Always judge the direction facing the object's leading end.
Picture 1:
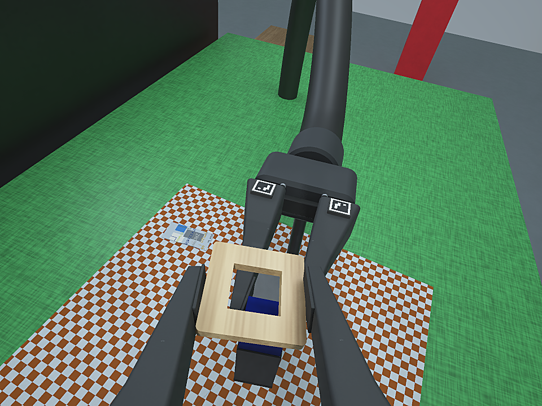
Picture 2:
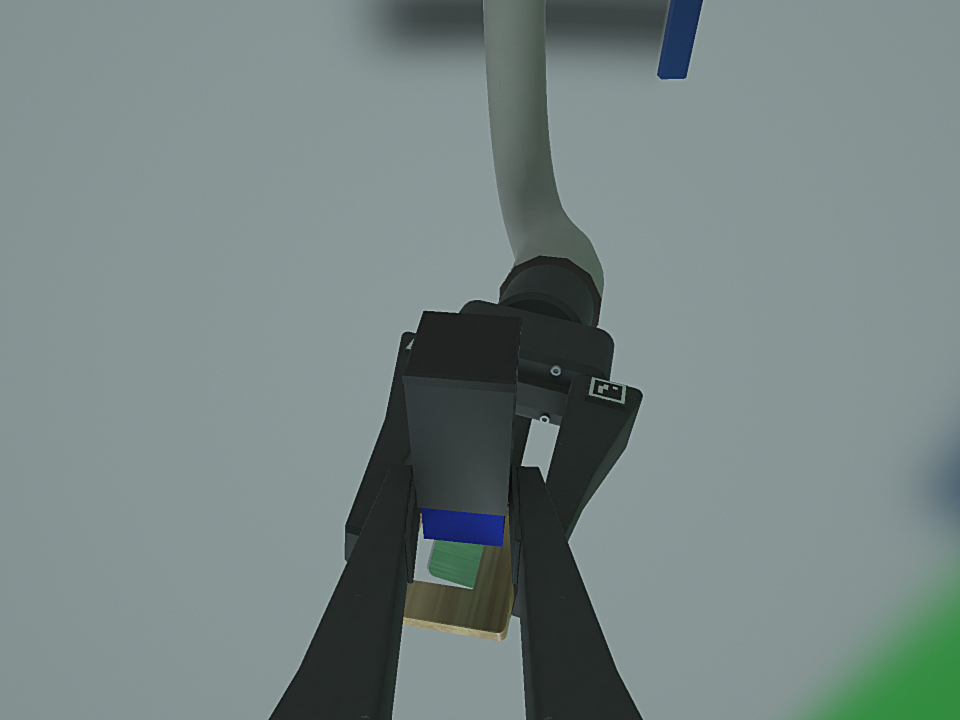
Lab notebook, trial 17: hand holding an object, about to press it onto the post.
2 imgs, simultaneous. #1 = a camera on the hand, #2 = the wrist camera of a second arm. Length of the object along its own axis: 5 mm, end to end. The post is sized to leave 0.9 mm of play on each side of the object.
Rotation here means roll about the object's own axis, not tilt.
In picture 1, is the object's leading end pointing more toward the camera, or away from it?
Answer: away
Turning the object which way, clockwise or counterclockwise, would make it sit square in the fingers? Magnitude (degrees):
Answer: clockwise, 3.7 degrees
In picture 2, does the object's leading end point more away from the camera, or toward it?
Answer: toward
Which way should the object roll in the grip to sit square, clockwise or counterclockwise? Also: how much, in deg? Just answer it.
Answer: clockwise, 3.7 degrees
